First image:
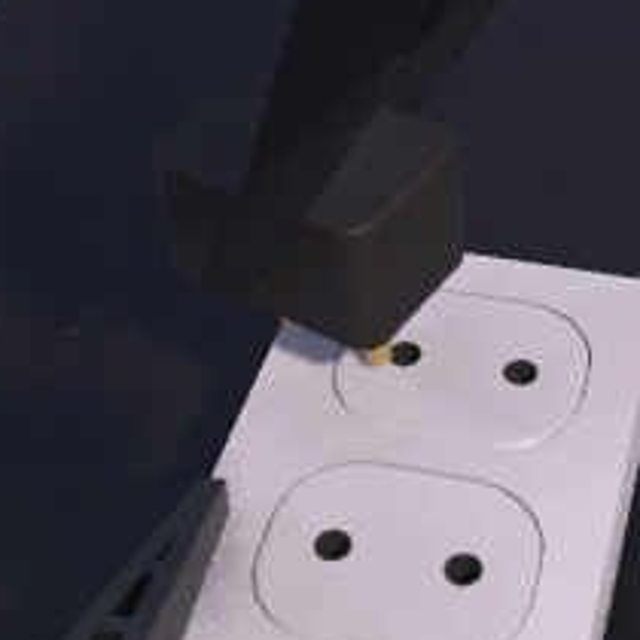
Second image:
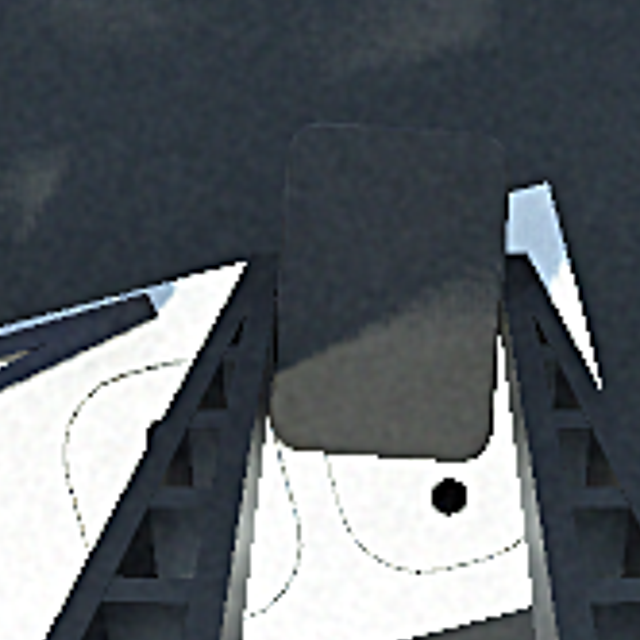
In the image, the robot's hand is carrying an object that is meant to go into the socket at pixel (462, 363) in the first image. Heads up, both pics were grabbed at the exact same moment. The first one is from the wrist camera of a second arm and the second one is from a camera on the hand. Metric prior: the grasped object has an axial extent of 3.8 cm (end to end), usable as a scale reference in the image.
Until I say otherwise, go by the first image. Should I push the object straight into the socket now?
Not yet. Turn the object 19° counterclockwise, as seen from its tail end. Shift the object 20.5 mm right and 6.4 mm closer to the camera. Then guide it straight in.
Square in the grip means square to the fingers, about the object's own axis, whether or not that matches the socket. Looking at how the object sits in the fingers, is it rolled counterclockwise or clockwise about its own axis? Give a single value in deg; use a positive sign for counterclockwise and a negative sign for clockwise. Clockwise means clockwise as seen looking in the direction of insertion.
-4
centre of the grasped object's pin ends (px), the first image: (330, 335)
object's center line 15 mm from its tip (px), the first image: (320, 265)
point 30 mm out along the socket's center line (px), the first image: (456, 217)
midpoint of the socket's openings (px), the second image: (433, 434)
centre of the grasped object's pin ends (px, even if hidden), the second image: (389, 293)
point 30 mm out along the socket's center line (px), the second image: (440, 457)
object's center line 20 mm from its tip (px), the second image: (389, 293)
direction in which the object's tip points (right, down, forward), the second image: [0.00, 0.03, 1.00]
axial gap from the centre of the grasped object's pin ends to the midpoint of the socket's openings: 2.6 mm
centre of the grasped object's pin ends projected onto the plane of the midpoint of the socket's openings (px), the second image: (389, 293)
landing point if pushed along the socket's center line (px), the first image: (332, 347)
